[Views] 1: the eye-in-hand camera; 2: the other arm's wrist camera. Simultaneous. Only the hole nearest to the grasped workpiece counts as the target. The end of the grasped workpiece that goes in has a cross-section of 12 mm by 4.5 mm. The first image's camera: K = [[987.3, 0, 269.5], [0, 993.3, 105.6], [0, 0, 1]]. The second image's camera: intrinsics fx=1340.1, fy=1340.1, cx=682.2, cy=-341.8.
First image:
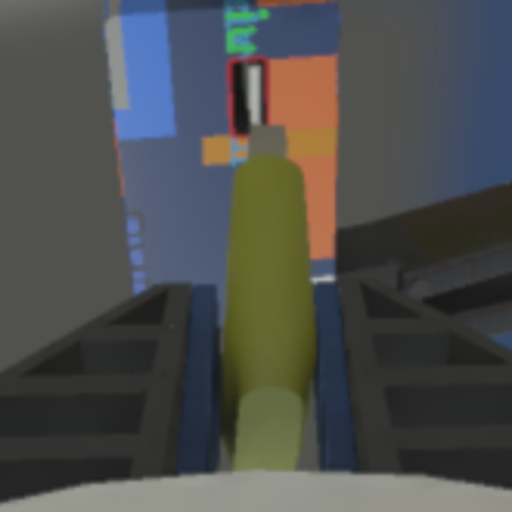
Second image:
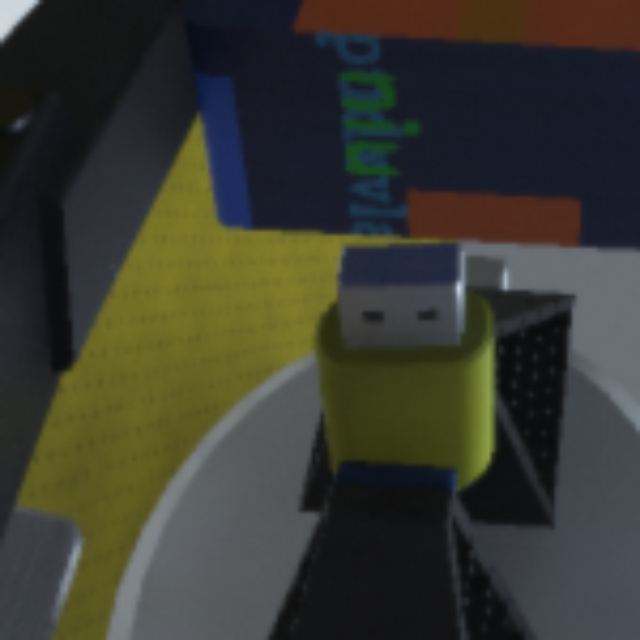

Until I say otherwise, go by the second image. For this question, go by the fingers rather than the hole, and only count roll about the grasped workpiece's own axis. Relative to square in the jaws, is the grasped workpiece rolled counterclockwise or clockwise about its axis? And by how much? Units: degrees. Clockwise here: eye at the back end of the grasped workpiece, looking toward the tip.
5.9° clockwise
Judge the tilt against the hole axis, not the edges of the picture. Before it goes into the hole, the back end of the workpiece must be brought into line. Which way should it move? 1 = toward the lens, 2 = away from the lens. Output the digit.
1
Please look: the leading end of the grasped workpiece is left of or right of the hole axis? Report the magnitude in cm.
0.25 cm left
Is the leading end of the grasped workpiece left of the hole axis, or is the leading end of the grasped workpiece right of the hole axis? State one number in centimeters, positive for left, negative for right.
0.25
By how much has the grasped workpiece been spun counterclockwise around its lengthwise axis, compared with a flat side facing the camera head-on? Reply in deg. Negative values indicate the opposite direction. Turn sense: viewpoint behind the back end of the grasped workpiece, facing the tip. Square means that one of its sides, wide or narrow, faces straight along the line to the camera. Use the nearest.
8.5
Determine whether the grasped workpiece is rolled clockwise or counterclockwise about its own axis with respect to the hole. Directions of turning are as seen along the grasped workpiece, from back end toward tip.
Clockwise
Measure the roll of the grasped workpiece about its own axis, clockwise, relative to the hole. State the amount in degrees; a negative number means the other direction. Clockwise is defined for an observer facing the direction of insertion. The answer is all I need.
5.8
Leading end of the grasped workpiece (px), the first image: (264, 164)
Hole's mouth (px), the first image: (249, 98)
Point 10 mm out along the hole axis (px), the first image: (256, 133)
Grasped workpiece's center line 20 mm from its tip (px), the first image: (265, 262)
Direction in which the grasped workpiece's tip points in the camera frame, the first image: [-0.01, -0.48, 0.88]
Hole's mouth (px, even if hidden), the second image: (418, 113)
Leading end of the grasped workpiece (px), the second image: (400, 263)
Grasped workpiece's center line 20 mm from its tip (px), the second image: (406, 366)
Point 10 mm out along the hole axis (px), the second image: (422, 186)
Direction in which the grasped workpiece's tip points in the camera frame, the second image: [0.08, -0.81, -0.57]
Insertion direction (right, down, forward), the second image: [0.06, -0.87, -0.49]
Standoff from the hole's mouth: 2.16 cm
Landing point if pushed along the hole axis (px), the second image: (390, 110)
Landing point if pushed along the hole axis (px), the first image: (248, 83)
